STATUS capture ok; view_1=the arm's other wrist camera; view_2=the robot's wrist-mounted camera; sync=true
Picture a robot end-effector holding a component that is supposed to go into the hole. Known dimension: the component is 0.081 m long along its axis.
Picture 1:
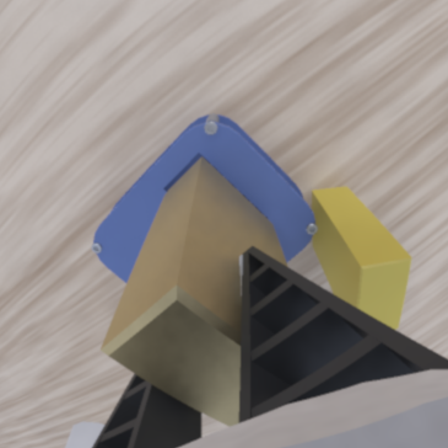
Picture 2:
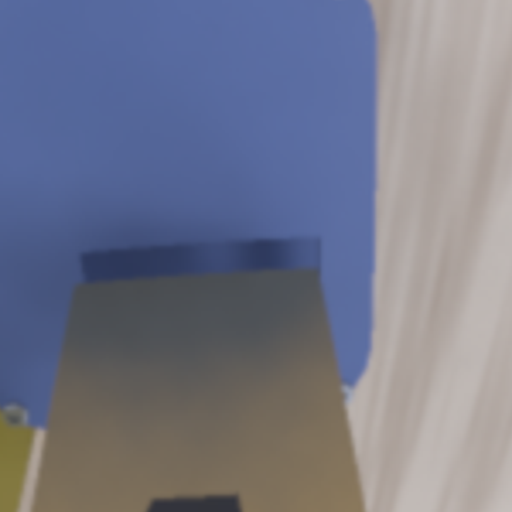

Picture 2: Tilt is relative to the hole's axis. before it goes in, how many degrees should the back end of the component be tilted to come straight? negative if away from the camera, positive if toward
+2°
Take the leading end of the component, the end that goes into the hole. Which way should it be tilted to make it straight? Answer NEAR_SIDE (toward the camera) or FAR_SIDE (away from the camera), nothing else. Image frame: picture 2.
FAR_SIDE
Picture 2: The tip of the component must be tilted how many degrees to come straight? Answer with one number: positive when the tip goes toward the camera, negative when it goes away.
-2°
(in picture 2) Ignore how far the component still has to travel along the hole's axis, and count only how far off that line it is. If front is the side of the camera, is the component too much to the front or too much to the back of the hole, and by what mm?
Too much to the back, 1.5 mm.
